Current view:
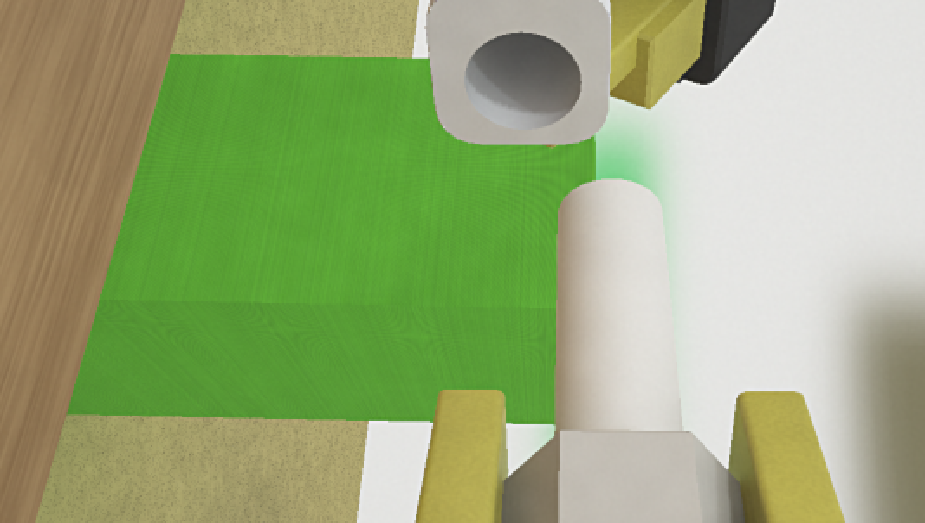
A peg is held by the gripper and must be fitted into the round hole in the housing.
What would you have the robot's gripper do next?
Tilt the peg's tail end 5° towards the camera, pivoting on its tip. Move the peg 17.6 mm left and 31.9 mm towards the camera. Then guide it straight in.
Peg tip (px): [609, 208]
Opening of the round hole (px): [523, 83]
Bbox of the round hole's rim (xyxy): [464, 32, 581, 129]
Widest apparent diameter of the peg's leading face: 85 px
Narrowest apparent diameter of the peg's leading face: 58 px
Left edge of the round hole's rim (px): [464, 83]
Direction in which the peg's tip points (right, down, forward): [0.02, -0.72, 0.69]
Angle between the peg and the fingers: 17°
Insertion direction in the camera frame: [0.02, -0.66, 0.75]
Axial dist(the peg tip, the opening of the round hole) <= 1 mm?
Yes
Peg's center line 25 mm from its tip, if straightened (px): [613, 295]
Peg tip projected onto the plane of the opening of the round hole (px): [609, 206]
